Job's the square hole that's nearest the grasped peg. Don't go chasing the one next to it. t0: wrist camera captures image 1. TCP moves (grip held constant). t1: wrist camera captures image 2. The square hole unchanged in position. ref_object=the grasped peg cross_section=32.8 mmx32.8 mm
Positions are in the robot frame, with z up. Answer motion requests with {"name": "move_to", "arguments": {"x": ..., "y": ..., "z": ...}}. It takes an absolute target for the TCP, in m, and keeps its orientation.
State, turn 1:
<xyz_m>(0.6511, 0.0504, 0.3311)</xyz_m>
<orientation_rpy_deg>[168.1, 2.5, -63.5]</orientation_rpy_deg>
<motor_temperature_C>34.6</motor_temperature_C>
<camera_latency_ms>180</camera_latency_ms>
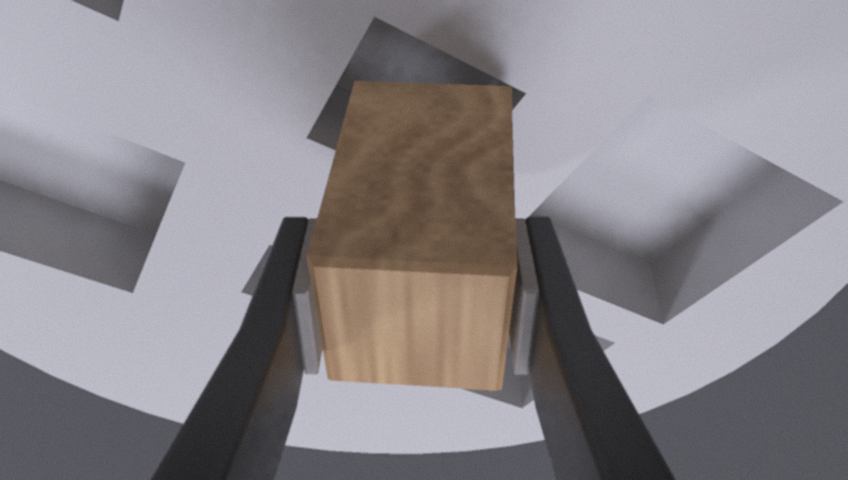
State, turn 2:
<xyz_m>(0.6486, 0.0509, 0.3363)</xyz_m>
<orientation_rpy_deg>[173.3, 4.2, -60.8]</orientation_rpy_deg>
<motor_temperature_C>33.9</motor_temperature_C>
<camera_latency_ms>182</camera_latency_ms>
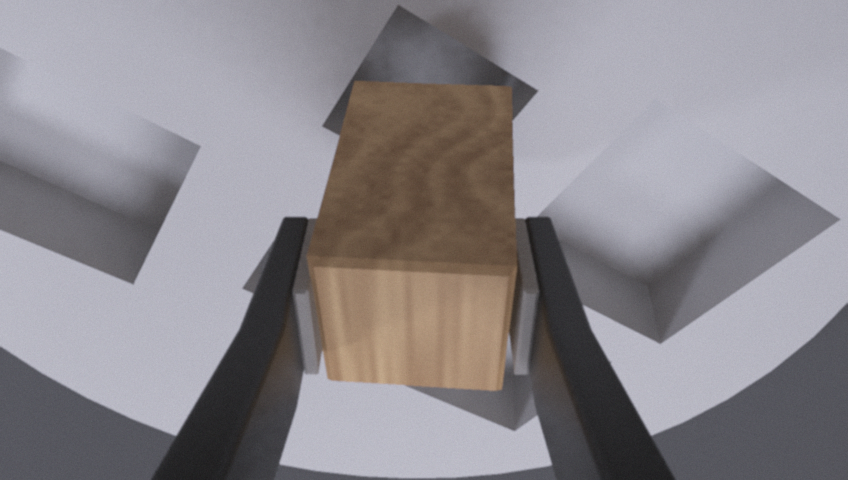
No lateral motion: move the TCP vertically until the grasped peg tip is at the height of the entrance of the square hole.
{"name": "move_to", "arguments": {"x": 0.6486, "y": 0.0509, "z": 0.3279}}

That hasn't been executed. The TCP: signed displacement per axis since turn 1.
(-0.0025, 0.0005, 0.0052)
